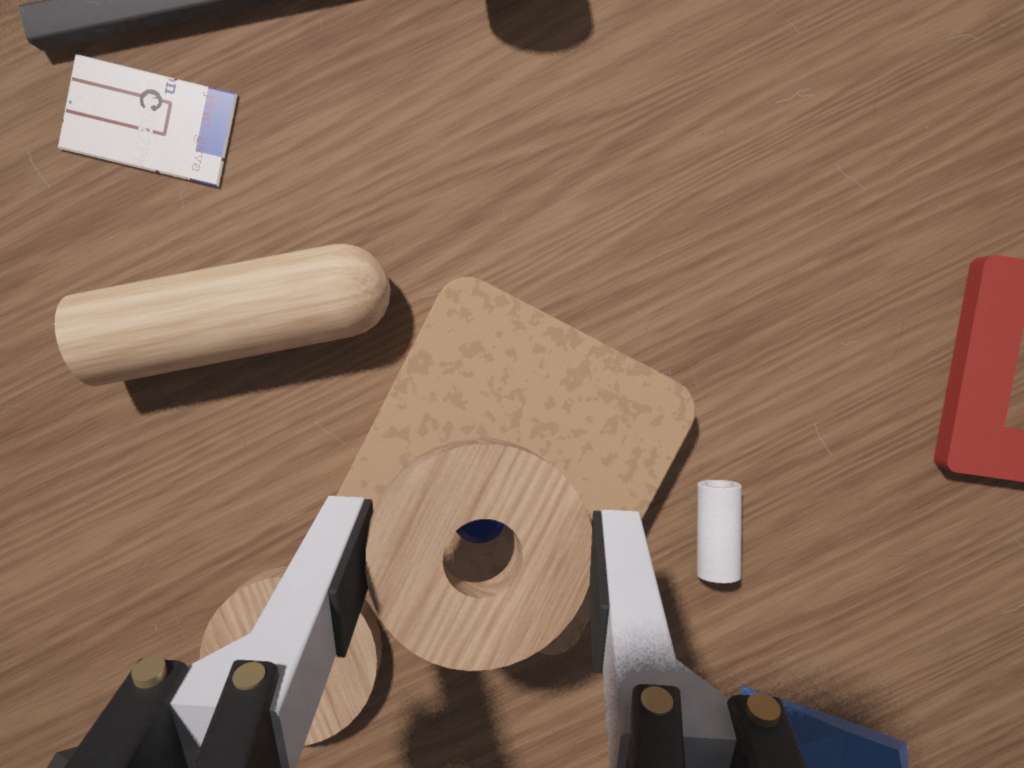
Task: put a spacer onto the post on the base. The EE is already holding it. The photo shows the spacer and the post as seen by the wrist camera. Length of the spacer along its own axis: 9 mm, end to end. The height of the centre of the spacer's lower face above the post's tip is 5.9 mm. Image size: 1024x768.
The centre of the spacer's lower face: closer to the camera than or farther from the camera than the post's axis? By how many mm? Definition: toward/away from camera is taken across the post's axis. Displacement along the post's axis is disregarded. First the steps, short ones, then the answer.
Leading end at [477, 545], post at [478, 518]
Gap along the axis ≈ 5.9 mm
Pushed straight on, it lands at [477, 537]
Its miss has a component of 18.5 px farther from the camera
Scale that way ≈ 4.46 px/mm
Offset = 18.5 / 4.46 = 4.1 mm
=> 4.1 mm farther

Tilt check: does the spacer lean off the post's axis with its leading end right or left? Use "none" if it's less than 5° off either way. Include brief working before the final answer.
Leading end at [477, 545]
10 mm back along its center line: [483, 560]
If it were straight, that would be at [476, 560]
The difference has a component of 7.7 px right
At about 5.04 px/mm, that's 7.7 / 5.04 = 1.5 mm
Its back end leans asin(1.5 / 10) = 9° that way, so its leading end points left
=> left
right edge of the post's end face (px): [497, 519]
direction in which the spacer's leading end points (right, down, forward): [-0.18, -0.07, 0.98]
